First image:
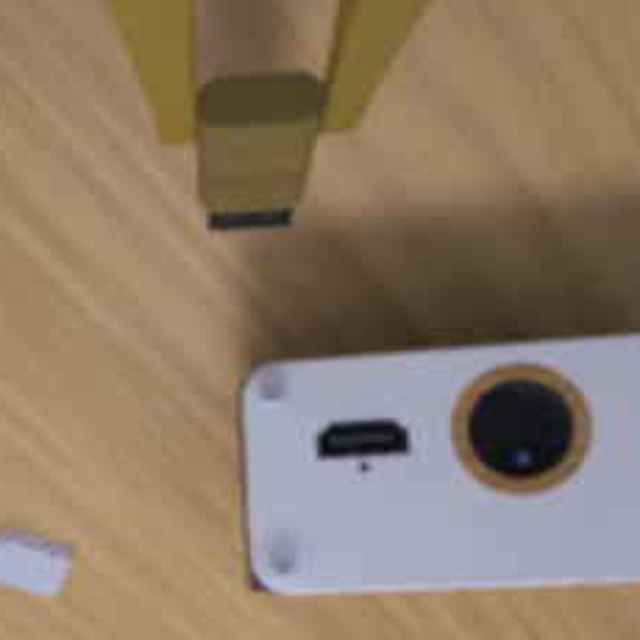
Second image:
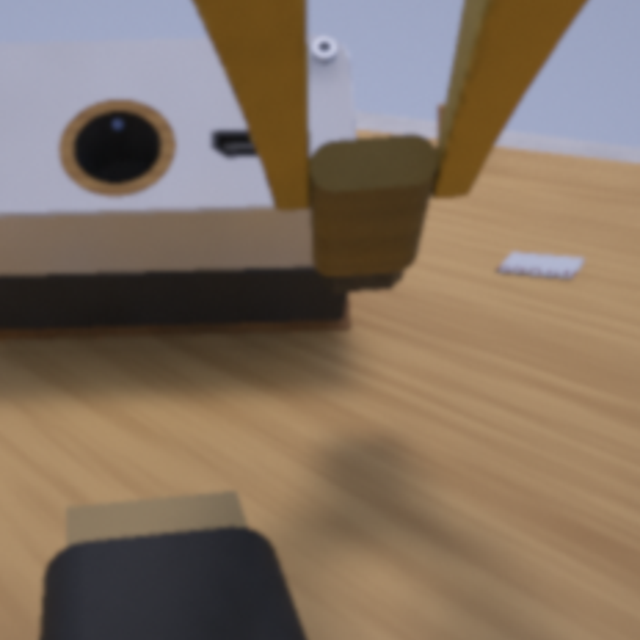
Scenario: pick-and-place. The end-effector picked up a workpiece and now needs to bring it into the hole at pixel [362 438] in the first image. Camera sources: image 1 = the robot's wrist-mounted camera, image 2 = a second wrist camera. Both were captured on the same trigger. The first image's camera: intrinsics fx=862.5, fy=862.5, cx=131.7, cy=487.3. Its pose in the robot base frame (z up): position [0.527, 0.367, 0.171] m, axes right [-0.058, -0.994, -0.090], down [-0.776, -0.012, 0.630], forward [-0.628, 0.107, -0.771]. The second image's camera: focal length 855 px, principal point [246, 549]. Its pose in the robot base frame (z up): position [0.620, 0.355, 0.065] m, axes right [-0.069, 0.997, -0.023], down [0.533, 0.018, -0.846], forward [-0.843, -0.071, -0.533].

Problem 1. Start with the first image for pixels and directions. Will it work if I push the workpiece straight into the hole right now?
Not yet. Tilt the workpiece's tail end 4° left and 7° down in the image, pivoting on its tip. Move the workpiece 20 mm right and 37 mm down in the image. Then slide it straight in.
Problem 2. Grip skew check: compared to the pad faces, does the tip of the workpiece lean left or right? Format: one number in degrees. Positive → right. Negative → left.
0
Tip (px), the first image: [248, 217]
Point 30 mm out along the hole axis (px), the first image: [383, 417]
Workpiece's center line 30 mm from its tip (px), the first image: [258, 114]
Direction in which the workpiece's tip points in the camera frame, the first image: [0.09, 0.16, 0.98]
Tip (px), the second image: [361, 280]
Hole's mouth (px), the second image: [252, 143]
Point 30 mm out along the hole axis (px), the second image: [252, 9]
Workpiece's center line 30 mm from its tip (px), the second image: [371, 178]
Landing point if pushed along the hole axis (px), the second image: [354, 312]
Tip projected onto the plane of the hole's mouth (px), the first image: [249, 237]
